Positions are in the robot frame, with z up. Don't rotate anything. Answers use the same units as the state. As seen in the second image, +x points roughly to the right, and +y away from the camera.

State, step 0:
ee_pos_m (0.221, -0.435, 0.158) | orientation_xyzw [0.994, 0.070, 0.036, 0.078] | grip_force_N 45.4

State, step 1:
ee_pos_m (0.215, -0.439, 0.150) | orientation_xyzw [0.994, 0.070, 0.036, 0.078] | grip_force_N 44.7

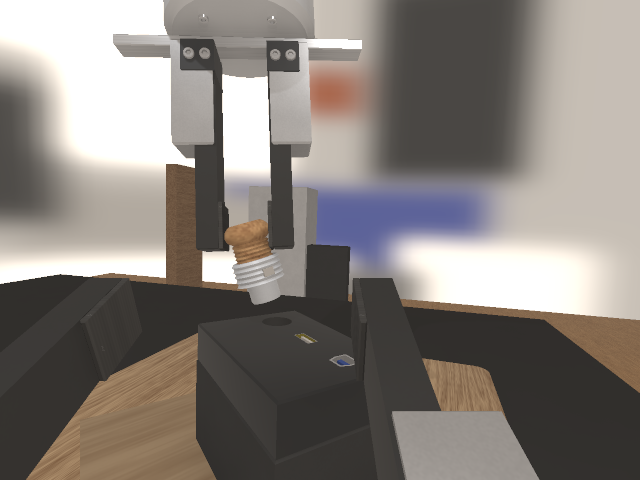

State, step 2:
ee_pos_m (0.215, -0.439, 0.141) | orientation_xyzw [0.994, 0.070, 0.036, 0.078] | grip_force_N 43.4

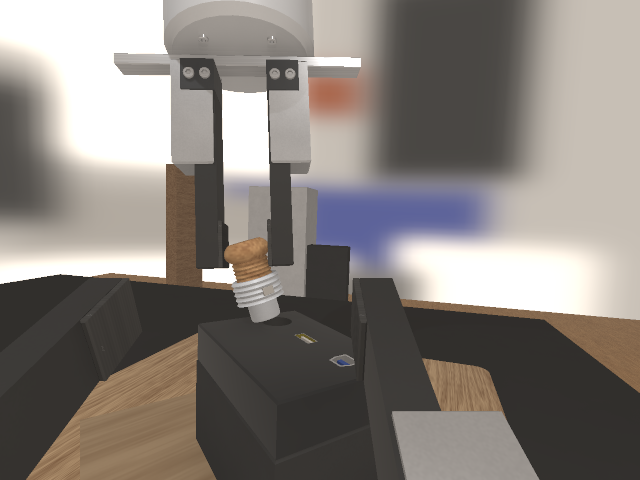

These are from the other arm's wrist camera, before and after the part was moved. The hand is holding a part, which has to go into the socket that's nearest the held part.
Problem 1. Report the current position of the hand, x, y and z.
(0.215, -0.439, 0.141)
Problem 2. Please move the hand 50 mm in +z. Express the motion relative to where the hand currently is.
(0.000, 0.000, 0.050)
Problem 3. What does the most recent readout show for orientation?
[0.994, 0.070, 0.036, 0.078]
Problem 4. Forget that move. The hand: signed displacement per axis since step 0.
(-0.006, -0.004, -0.017)
